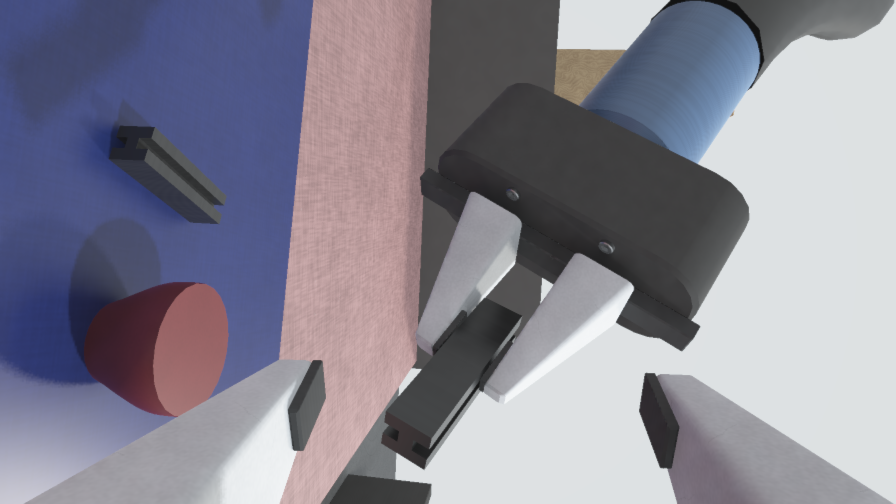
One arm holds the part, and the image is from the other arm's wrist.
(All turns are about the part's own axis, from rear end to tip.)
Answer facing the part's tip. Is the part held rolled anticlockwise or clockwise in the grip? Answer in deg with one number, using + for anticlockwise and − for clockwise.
5.0
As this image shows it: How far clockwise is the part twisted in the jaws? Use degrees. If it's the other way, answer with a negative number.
-5.0
